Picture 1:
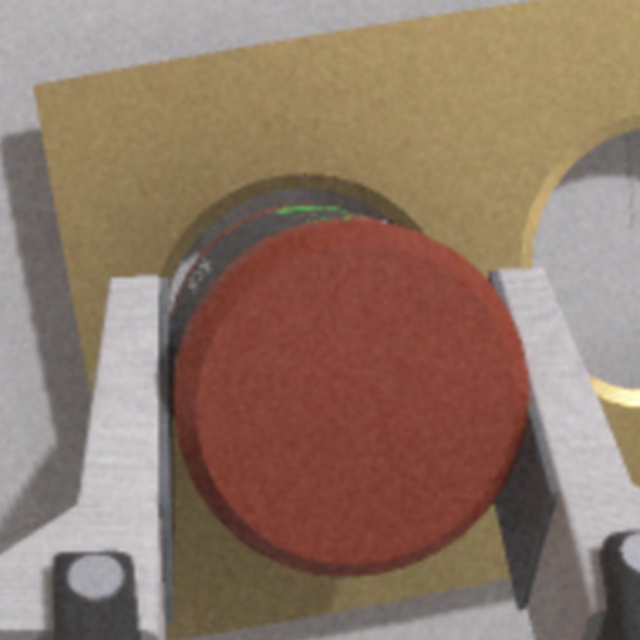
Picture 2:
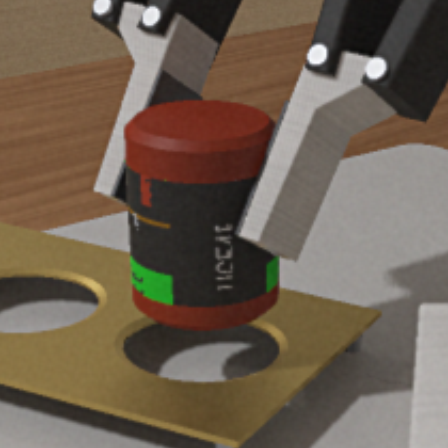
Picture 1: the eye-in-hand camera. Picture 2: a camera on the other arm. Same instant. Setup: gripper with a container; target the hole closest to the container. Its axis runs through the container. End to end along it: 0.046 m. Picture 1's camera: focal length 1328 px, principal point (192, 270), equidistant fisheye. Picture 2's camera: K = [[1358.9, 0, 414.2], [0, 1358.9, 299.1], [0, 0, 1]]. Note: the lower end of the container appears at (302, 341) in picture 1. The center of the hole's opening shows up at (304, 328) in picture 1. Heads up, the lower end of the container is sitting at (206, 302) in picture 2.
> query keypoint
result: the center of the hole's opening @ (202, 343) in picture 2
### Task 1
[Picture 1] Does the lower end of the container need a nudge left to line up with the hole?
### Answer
No
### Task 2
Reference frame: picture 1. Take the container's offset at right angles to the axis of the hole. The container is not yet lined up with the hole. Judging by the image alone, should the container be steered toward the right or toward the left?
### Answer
Toward the right
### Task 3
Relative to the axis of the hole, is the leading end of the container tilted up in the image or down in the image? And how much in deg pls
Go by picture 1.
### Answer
Down, 2.6°
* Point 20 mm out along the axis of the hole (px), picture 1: (319, 356)
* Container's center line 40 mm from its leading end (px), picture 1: (350, 397)
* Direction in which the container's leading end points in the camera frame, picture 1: [-0.04, -0.08, 1.00]
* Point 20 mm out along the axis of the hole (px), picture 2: (203, 267)
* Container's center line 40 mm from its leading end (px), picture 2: (202, 142)
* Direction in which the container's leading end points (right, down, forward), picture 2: [-0.04, 0.91, 0.42]
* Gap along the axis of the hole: 11 mm
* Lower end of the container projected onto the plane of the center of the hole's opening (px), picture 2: (205, 345)
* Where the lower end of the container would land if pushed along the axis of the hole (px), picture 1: (294, 325)
